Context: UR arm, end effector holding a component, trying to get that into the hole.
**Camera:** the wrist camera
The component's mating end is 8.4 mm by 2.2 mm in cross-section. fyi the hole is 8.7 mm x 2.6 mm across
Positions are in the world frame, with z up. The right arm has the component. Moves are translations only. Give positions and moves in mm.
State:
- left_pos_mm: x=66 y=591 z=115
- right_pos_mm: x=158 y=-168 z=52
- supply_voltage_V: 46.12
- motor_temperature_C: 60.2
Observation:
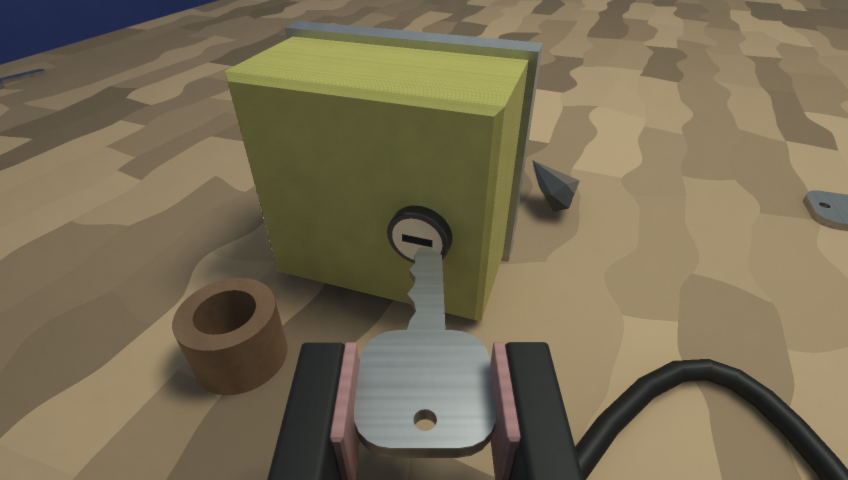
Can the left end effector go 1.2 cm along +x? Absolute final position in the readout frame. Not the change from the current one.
x=78 y=591 z=115

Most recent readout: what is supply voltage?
46.12 V
